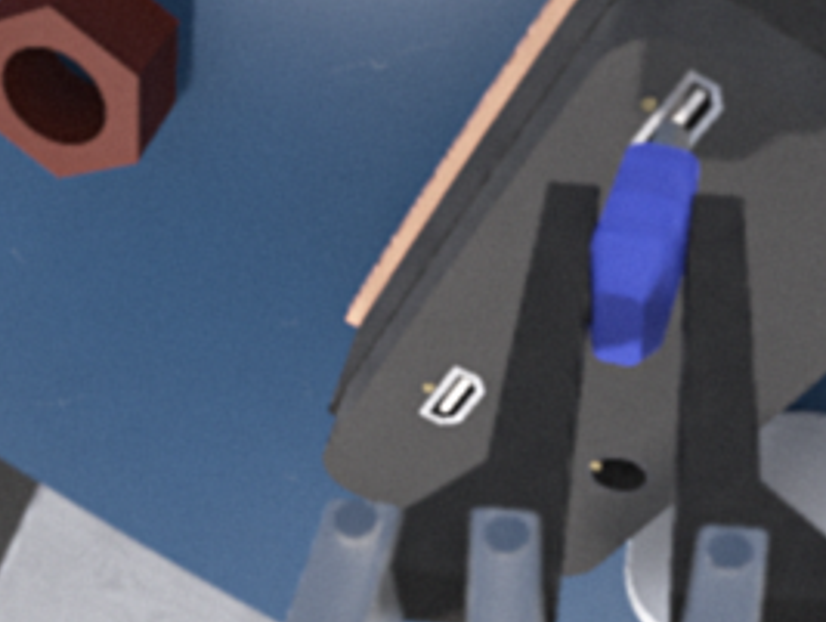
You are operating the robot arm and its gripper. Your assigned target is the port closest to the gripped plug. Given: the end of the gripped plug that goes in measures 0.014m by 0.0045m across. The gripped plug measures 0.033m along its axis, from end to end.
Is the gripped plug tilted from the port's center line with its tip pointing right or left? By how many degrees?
6° right
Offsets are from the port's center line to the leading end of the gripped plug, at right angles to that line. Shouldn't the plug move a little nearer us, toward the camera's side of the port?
Yes
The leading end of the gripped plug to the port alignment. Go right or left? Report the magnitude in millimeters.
0 mm
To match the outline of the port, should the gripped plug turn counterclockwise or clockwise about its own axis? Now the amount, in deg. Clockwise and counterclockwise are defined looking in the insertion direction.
28° clockwise
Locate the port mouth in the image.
(680, 121)
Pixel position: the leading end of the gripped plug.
(672, 159)
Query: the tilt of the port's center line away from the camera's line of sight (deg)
37
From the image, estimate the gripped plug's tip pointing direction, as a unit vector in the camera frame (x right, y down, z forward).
[0.20, -0.68, 0.71]
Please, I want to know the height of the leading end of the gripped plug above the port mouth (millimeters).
7
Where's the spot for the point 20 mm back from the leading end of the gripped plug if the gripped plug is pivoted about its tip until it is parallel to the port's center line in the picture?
(657, 256)
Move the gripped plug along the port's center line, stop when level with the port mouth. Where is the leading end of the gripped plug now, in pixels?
(677, 130)
